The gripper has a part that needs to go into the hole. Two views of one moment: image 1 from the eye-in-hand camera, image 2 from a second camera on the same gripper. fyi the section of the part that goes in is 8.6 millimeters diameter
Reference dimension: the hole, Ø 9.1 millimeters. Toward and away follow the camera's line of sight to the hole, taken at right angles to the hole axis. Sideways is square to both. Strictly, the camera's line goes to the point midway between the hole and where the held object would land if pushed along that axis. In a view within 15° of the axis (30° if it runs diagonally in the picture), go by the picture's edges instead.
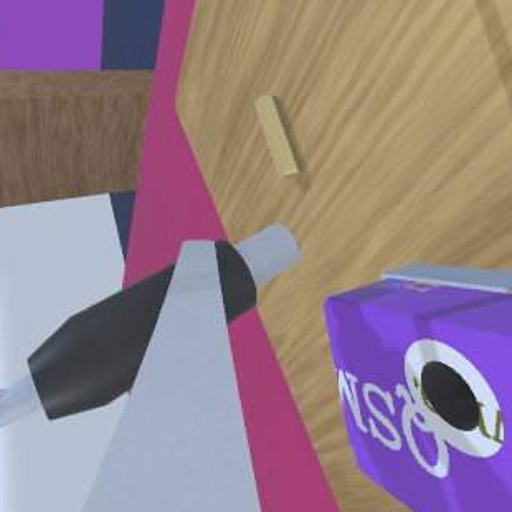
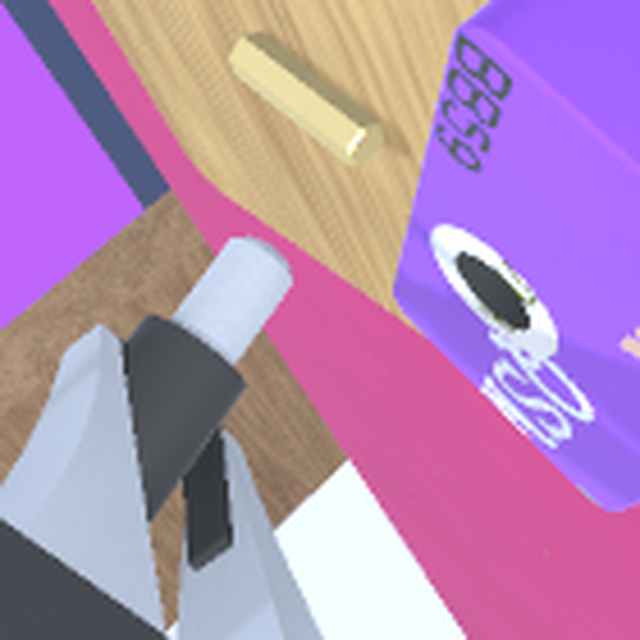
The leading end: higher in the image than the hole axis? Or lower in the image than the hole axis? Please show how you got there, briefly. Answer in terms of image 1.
Leading end at [288, 241], hole at [448, 394]
Gap along the axis ≈ 7.1 mm
Pushed straight in, it lands at [316, 234]
Its miss has a component of 188.5 px up in the image
Scale that way ≈ 6.31 px/mm
Offset = 188.5 / 6.31 = 29.9 mm
Answer: Higher
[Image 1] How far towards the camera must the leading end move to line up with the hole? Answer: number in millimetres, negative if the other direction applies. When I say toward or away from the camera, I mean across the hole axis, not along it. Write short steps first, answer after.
Image 1: leading end at [288, 241], hole at [448, 394]
Image 2: leading end at [266, 253], hole at [492, 291]
Let g be the gap along the axis, d the offset away from image 1's camera, and s the offset downward in image 1
s ≈ -29.9 mm
In image 1 it looks 9.2 mm out along the axis: 0.74 g + 0.65 d + 0.18 s = 9.2
In image 2 it looks 15.3 mm out along the axis: 0.95 g + 0.29 d - 0.15 s = 15.3
Solving: g = 7.0 mm, d = 14.5 mm
Answer: 14.5
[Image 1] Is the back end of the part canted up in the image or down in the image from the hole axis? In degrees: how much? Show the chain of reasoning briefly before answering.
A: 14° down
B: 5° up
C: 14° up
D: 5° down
Leading end at [288, 241]
30 mm back along its center line: [155, 319]
If it were straight, that would be at [141, 274]
The difference has a component of 46.9 px down in the image
At about 6.25 px/mm, that's 46.9 / 6.25 = 7.5 mm
Its back end leans asin(7.5 / 30) = 14° that way, so its leading end points up in the image
Answer: A
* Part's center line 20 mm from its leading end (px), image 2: [162, 397]
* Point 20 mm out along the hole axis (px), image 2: [326, 445]
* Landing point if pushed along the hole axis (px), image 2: [312, 213]
